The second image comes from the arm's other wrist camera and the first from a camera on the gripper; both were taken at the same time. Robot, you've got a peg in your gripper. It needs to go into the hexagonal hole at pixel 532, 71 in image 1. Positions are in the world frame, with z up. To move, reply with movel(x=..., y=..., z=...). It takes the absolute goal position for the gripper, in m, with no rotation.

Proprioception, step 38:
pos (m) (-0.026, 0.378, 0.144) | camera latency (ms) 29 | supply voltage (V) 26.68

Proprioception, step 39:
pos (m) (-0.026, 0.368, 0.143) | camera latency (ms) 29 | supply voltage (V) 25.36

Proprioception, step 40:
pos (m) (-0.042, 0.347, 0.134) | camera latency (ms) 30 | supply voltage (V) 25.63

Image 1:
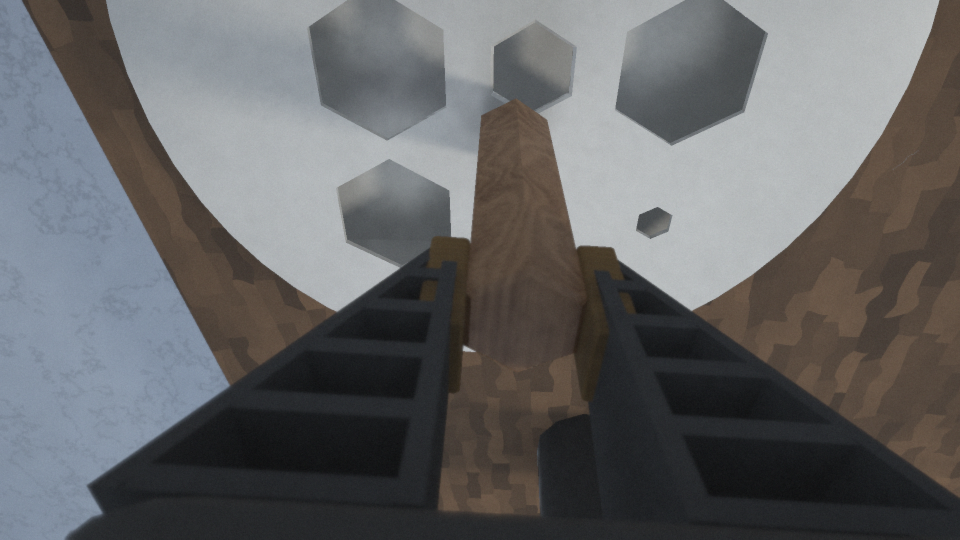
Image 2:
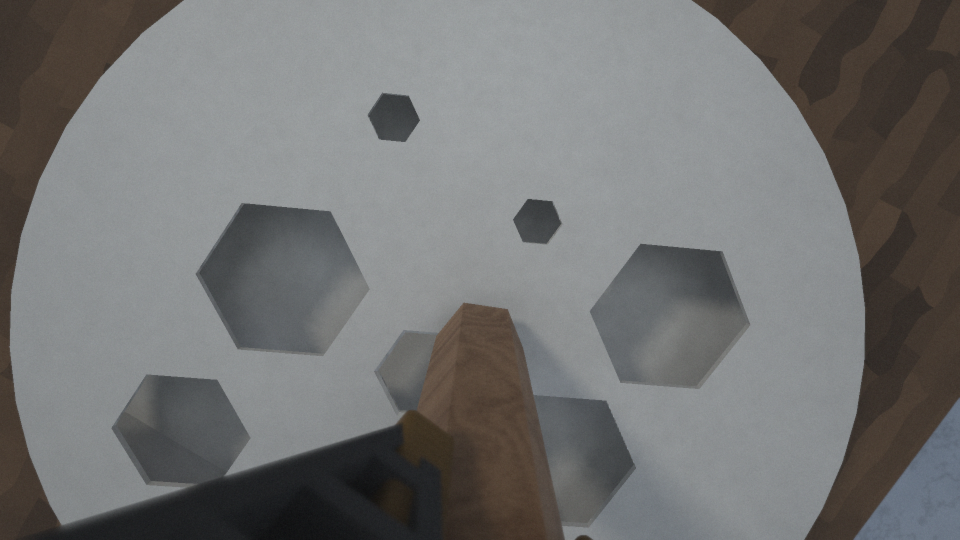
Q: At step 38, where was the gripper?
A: (-0.026, 0.378, 0.144)
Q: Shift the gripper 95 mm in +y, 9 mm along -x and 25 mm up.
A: movel(x=-0.051, y=0.442, z=0.159)
